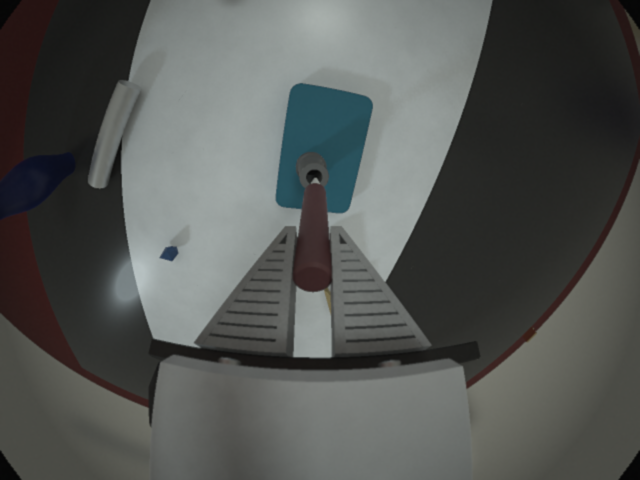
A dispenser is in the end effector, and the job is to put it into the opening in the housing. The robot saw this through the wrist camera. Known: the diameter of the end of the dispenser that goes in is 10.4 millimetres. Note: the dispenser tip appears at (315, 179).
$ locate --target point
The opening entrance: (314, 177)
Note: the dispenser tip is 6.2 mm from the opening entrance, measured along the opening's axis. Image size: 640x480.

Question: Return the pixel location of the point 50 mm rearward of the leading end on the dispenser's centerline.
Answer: (314, 210)
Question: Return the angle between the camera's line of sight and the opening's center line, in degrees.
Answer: 17°
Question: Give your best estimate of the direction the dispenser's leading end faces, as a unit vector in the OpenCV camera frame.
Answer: [-0.01, -0.53, 0.85]
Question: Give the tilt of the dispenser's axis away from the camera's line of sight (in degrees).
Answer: 17°
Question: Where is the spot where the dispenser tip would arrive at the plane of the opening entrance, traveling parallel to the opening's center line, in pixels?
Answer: (314, 176)
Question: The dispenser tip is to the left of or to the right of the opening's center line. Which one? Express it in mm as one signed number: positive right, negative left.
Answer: +0.3
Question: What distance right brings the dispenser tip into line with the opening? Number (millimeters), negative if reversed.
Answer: -0.3
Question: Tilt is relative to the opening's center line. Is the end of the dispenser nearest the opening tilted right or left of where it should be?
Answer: right
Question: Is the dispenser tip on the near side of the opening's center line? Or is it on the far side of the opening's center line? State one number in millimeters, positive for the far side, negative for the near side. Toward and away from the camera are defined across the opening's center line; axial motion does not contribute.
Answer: -0.2
